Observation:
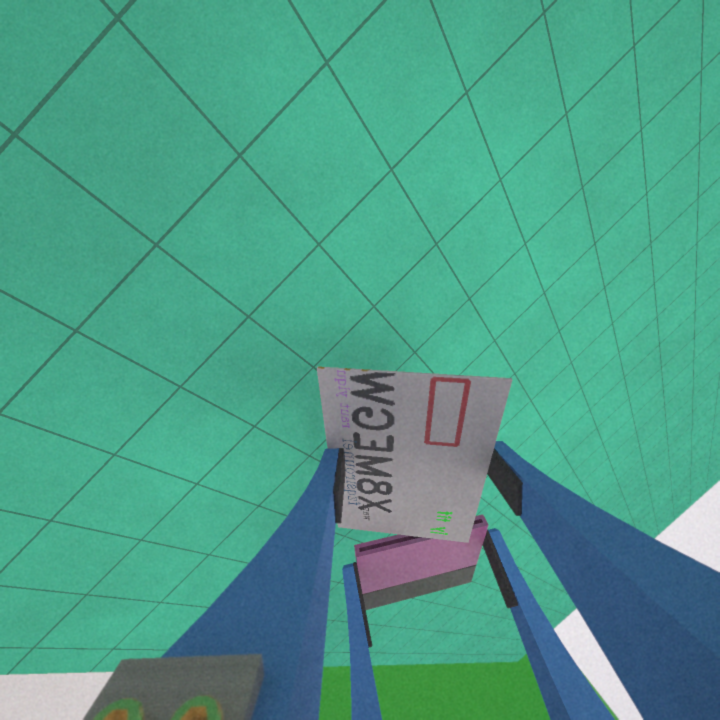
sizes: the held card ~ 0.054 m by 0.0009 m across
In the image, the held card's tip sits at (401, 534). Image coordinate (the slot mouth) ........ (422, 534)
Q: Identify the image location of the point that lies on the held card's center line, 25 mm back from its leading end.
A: (403, 499)
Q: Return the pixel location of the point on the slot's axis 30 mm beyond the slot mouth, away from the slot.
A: (426, 493)
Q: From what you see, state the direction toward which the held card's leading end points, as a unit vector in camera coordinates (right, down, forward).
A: [0.04, 0.80, 0.59]
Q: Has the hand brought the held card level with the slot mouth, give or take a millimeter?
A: No
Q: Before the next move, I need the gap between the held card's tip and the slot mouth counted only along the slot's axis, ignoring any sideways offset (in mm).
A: 3.2
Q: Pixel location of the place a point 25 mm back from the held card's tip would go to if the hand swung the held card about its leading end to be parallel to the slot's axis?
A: (403, 499)
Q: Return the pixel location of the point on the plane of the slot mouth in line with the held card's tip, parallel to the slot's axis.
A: (401, 537)
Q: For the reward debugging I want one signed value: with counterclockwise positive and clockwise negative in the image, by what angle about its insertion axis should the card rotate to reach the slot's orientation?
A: 20.5°
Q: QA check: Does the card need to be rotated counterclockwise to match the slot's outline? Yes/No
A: Yes
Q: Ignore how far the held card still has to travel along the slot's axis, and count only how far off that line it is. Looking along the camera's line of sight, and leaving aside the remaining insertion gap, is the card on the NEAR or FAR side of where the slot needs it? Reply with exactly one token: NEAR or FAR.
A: NEAR
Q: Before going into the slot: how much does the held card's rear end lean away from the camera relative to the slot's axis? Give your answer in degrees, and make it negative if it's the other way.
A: 0.0
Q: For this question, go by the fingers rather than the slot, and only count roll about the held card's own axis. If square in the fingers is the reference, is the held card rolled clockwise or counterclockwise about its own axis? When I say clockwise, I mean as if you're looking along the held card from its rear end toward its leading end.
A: Clockwise
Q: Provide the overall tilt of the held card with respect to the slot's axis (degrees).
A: 0.4
